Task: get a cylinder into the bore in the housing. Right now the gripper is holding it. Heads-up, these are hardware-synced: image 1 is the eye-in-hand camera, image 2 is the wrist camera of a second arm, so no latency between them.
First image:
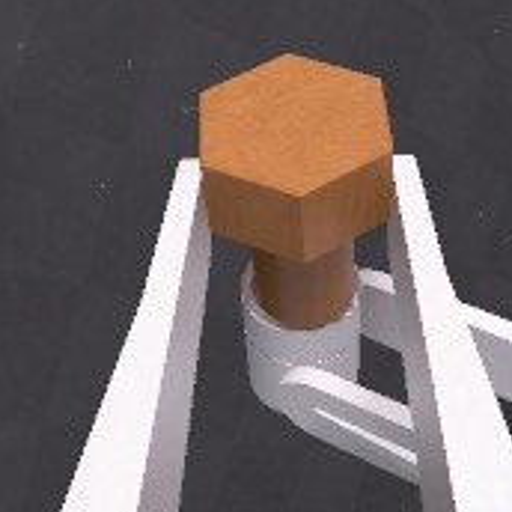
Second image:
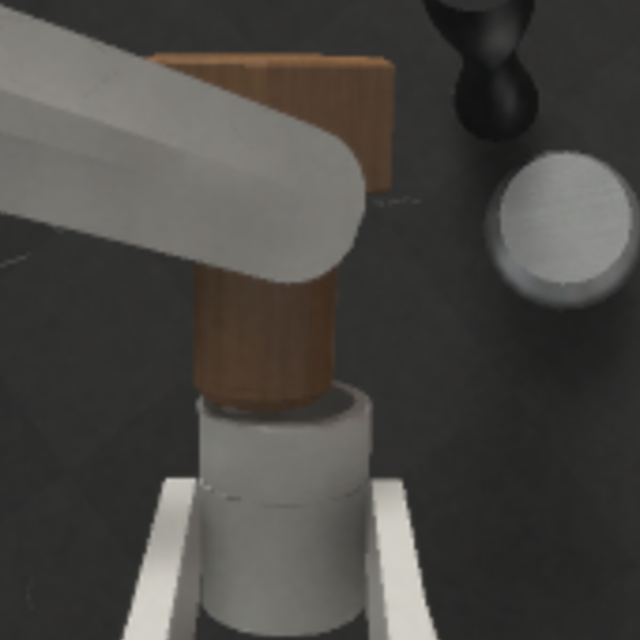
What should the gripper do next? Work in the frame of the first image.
Move the cylinder 1.0 mm left and 3.6 mm away from the camera. Then push it straight in.
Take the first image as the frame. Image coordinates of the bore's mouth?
(300, 283)
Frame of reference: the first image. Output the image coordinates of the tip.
(306, 295)
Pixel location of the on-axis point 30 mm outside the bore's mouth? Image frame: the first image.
(297, 168)
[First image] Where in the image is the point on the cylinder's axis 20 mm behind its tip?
(300, 218)
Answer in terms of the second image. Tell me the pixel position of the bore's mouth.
(284, 399)
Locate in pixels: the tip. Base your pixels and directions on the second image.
(263, 396)
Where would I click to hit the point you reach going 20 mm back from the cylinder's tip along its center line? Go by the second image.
(265, 239)
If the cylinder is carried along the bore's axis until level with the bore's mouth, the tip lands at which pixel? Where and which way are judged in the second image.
(263, 405)
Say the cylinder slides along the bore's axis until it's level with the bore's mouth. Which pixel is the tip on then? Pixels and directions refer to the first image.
(306, 299)
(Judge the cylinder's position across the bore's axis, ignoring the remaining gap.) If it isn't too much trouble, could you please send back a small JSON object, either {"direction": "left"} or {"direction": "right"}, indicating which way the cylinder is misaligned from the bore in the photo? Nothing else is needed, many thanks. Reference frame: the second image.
{"direction": "left"}
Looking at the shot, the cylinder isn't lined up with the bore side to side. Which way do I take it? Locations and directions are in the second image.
Right
